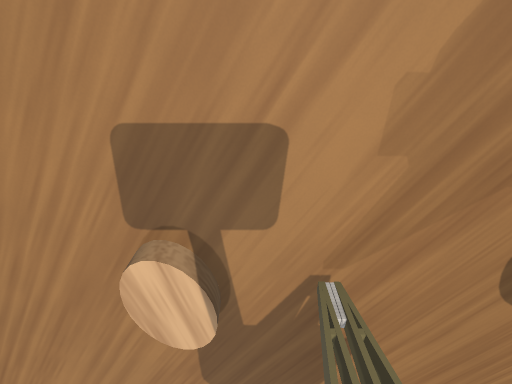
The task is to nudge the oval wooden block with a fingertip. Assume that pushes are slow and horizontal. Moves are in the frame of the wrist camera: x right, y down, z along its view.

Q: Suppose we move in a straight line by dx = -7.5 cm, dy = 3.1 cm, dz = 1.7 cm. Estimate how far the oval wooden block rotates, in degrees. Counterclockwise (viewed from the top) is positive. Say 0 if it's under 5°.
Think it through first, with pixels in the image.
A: The push goes from (328, 285) to (187, 329).
In the image, it goes mostly left.
The center of mass is at (175, 298).
The push's line passes below the center of mass.
Pushing left, below the center of mass, turns it clockwise.
Answer: -34

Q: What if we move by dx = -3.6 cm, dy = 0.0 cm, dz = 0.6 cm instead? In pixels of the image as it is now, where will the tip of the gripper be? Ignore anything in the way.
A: (256, 281)

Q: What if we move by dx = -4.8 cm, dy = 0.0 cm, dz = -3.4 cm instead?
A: (222, 321)
